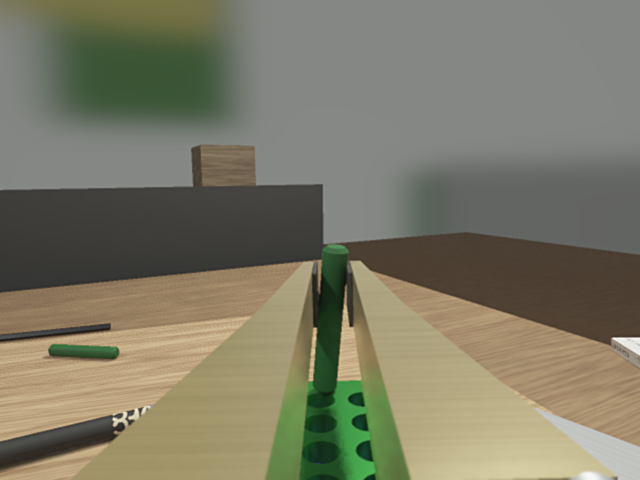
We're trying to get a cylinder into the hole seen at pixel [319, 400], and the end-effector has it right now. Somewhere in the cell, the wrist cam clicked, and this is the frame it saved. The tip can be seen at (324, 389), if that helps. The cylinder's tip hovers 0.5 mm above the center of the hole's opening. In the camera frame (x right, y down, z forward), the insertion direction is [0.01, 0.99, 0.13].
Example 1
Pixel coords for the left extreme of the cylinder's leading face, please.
(316, 388)
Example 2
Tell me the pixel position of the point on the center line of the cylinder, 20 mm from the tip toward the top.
(329, 332)
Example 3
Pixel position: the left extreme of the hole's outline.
(304, 400)
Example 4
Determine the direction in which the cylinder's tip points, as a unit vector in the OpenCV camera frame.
[-0.07, 0.97, 0.21]
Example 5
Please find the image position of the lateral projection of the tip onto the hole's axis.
(319, 398)
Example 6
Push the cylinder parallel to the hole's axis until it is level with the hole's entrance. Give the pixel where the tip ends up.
(324, 390)
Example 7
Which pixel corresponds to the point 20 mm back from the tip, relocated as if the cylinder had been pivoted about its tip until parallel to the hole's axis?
(323, 330)
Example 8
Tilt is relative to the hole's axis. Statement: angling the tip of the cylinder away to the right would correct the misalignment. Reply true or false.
true
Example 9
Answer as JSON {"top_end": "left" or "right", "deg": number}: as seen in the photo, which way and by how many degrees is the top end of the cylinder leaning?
{"top_end": "right", "deg": 5}
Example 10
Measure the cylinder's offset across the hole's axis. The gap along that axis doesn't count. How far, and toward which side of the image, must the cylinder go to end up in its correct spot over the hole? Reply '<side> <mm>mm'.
left 1.6mm
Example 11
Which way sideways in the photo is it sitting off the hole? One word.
right
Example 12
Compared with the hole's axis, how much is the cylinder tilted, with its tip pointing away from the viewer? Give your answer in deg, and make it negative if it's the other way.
5
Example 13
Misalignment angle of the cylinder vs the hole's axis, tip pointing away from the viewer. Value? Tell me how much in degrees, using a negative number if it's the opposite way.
5
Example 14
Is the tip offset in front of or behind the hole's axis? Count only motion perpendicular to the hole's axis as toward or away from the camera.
behind
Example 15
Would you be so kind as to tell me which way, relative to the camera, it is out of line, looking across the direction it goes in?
Away from the camera
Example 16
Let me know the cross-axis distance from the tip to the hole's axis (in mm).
7.0
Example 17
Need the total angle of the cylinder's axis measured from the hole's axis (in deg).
7
